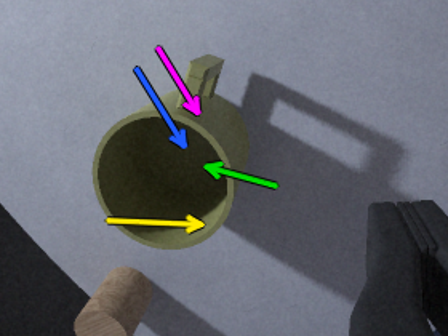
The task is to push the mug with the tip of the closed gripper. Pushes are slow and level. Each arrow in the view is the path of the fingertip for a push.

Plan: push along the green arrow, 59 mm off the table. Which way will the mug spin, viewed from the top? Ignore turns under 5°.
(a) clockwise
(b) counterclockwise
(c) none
c
